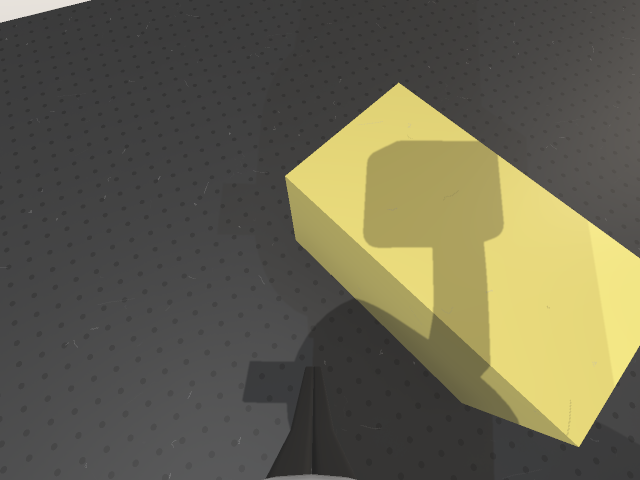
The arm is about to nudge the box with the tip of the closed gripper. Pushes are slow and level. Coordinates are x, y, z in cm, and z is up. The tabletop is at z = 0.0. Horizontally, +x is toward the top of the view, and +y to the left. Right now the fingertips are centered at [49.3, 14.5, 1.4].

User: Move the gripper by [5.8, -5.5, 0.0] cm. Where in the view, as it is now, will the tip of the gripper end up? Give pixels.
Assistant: [418, 253]

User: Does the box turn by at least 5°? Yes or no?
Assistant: Yes
